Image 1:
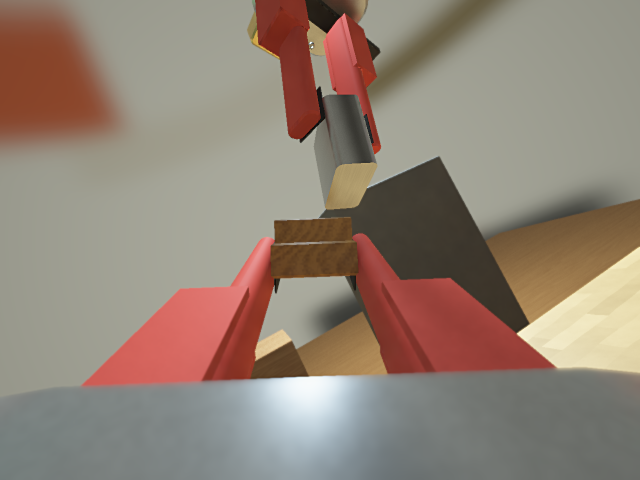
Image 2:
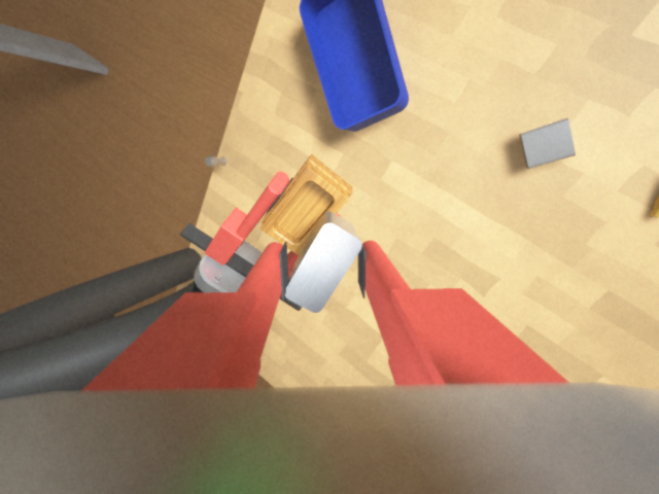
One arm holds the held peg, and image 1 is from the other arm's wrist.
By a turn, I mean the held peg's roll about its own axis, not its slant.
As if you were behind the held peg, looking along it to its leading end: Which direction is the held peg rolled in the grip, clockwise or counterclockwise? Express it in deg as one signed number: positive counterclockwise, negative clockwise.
-32

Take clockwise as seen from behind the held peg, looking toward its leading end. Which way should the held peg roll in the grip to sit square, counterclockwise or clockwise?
counterclockwise

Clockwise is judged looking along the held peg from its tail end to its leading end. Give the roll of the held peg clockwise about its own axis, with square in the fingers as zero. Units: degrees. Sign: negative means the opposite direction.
32
